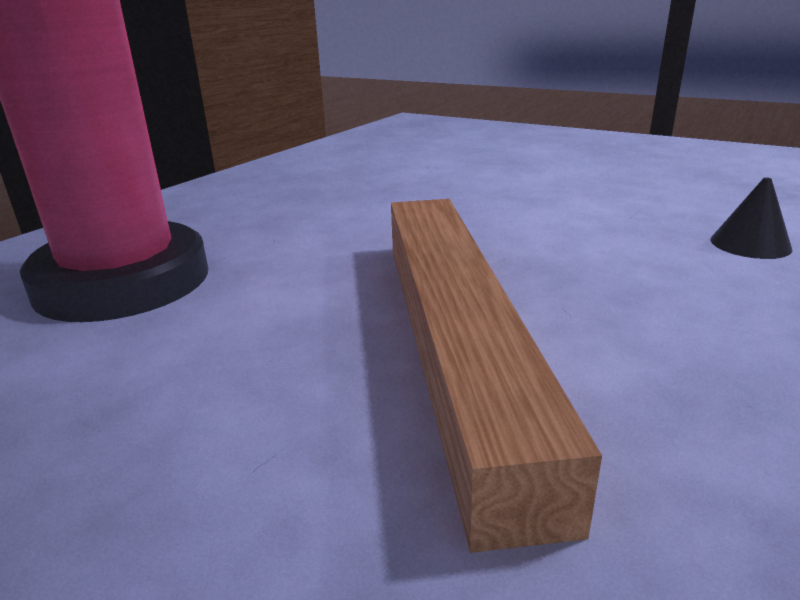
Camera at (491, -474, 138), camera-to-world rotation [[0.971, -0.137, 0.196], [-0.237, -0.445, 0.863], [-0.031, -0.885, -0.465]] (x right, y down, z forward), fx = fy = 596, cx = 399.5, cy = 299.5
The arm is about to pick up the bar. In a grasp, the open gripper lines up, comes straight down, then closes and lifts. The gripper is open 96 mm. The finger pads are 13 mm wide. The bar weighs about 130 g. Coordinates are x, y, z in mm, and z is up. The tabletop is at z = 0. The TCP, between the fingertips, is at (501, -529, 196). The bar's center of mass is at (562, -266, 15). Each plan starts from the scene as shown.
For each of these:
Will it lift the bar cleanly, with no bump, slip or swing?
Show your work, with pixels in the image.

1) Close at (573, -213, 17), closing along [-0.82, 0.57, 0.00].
Open fingertips: (355, 247) and (540, 270)
Their height above the table: 17 mm
Way in: clear.
The fingers overlap it by 14 mm from their tips.
Width at the pads: 42 mm
Once gripped, the pads press on it about 20° from head-on.
Weight: about 130 g
Center of mass: (456, 313), 57 mm horizontally from the middle of where it's gripped
That's more twist than the pads can resist.
Answer: No.

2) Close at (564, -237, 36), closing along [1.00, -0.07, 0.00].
Open fingertips: (332, 254) and (542, 234)
Their height above the table: 36 mm
Way in: clear.
Between the pads: nothing. They close 5 mm short of it.
Answer: No.
